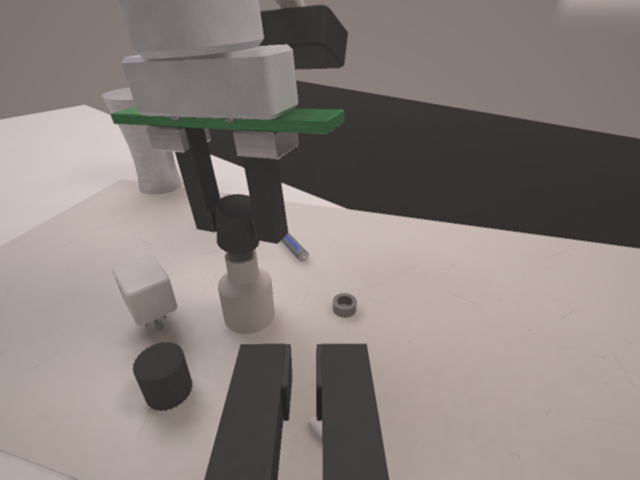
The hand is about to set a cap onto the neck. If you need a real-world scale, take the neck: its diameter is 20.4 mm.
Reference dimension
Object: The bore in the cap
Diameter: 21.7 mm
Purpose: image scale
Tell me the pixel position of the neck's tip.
[240, 254]

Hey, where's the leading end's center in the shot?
[238, 240]

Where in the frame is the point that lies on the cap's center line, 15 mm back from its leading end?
[238, 221]

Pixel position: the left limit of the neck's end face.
[225, 256]

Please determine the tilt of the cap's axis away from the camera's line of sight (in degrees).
51

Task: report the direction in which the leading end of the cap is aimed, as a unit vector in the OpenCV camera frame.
[-0.16, 0.78, 0.60]

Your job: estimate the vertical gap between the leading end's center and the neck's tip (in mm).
11

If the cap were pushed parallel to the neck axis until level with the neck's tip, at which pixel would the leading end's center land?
[240, 254]

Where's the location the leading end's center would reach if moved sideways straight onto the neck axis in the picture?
[238, 240]

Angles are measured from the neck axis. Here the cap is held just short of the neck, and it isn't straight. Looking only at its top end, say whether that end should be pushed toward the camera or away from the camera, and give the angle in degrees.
Away from the camera, 7°

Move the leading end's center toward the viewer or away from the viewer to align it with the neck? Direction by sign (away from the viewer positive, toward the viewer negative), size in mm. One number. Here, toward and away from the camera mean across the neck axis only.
0

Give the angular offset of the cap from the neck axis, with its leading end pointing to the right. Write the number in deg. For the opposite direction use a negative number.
-8

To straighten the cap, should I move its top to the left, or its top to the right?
Top to the left
